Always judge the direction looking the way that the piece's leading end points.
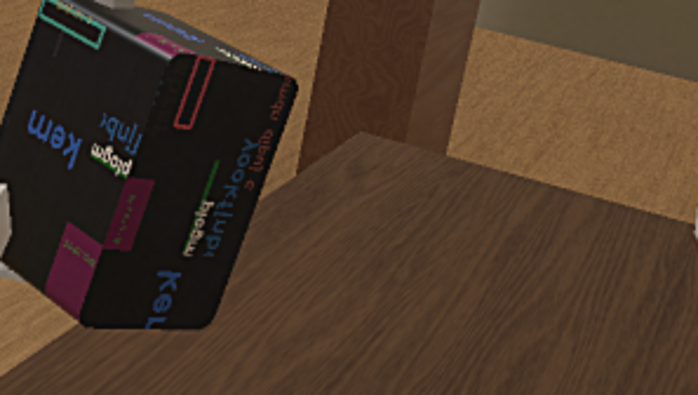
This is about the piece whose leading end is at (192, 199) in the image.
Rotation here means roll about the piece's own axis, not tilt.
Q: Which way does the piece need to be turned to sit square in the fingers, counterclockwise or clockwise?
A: Clockwise
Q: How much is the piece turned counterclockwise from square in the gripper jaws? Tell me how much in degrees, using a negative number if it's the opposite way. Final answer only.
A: 12
